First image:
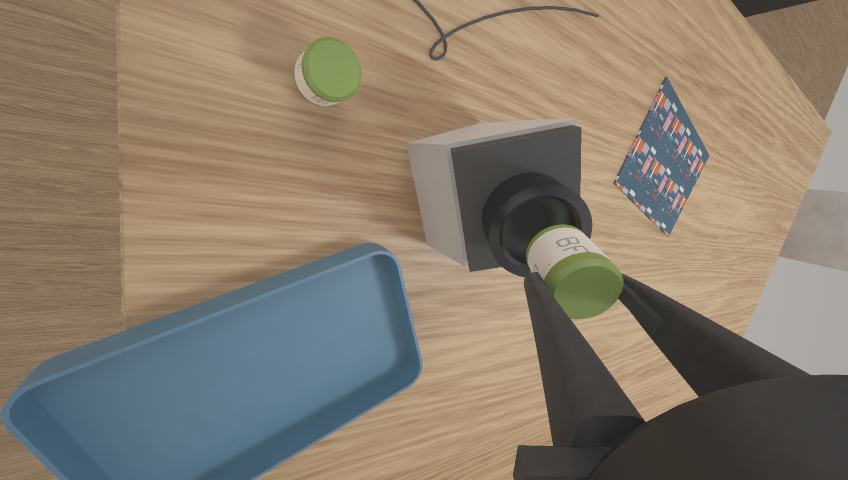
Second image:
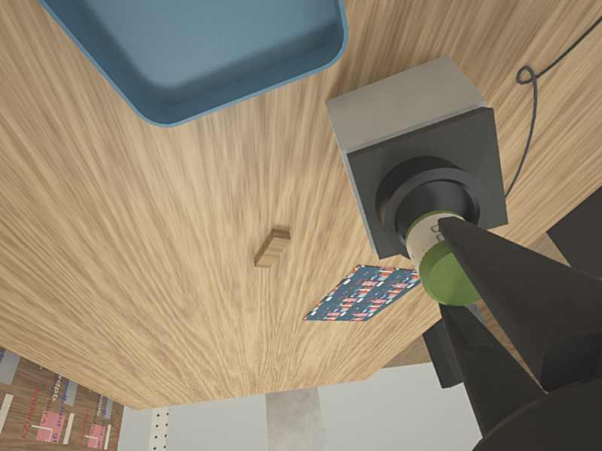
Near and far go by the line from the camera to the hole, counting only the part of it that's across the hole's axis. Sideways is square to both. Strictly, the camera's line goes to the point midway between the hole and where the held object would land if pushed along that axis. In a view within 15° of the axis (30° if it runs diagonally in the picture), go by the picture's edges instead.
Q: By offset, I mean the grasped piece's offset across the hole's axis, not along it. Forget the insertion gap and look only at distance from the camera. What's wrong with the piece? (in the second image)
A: Too far from the camera.
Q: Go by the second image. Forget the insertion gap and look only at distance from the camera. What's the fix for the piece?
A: Move it toward the camera.
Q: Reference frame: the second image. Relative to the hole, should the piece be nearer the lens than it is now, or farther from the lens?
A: Nearer
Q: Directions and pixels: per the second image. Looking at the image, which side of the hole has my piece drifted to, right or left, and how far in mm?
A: Left, 5.8 mm
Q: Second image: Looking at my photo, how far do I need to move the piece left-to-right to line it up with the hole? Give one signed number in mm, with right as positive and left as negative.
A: +5.8 mm
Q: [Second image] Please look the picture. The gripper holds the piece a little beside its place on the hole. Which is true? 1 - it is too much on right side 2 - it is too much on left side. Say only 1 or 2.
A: 2
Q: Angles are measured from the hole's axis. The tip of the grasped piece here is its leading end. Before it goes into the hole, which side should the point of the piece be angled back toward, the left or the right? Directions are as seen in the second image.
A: It should be angled back toward the left.
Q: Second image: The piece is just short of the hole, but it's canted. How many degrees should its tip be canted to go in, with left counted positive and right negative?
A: +2°
